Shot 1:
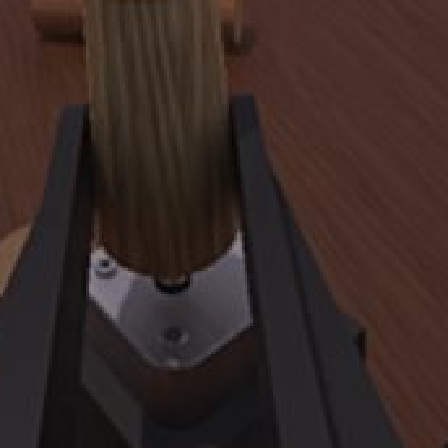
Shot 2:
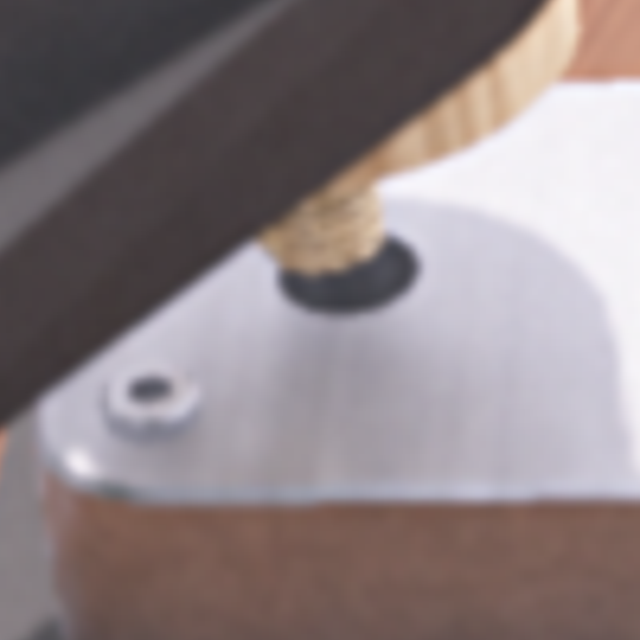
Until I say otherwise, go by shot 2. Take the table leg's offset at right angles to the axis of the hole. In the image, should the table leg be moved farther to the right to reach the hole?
Yes
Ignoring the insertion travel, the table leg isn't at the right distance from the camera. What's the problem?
It's too close to the camera.
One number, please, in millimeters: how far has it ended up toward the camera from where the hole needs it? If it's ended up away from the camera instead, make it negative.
+1.3 mm
